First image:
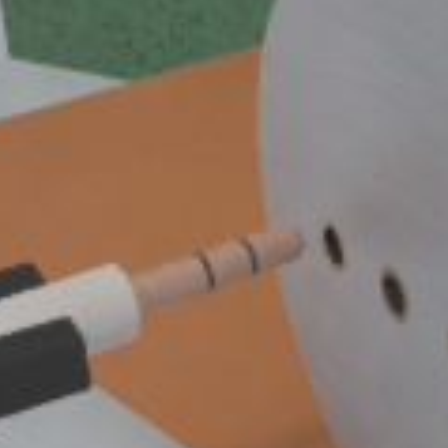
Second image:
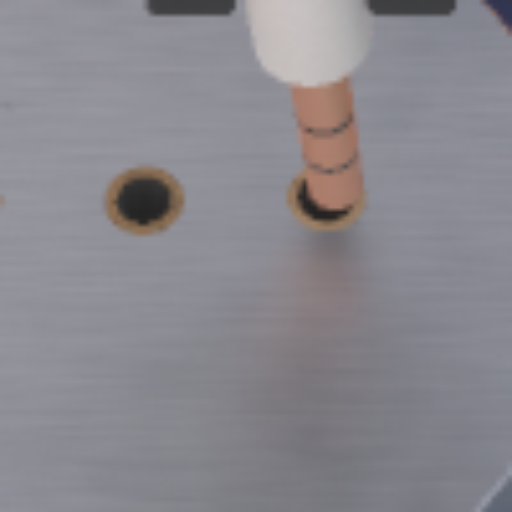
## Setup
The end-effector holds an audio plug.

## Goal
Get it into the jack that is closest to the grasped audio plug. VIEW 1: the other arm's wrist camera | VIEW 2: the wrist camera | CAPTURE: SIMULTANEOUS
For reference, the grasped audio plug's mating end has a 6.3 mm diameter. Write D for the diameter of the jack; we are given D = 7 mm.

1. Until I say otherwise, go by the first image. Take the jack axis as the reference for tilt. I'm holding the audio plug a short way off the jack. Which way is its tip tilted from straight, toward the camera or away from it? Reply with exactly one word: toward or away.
away
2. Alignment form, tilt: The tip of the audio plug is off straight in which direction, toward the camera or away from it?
The tip is off straight by 5° away from the camera.
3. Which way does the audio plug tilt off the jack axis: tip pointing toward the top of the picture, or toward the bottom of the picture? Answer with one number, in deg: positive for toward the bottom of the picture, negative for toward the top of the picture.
-3
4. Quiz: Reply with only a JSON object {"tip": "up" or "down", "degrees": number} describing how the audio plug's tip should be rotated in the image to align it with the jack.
{"tip": "down", "degrees": 3}
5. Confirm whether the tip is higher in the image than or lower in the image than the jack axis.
Higher
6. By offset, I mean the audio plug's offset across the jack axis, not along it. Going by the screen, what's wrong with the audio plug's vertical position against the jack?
It's high
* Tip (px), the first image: (297, 239)
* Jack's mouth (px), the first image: (333, 245)
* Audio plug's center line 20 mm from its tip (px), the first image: (183, 279)
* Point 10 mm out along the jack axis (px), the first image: (277, 263)
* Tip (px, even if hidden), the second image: (337, 190)
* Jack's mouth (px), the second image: (326, 197)
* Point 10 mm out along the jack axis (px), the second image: (328, 151)
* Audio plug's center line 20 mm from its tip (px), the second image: (321, 92)
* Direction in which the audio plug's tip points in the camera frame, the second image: [0.12, 0.46, 0.88]
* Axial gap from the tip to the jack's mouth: 6 mm
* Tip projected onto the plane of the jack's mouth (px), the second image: (335, 216)
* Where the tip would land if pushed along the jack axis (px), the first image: (329, 229)
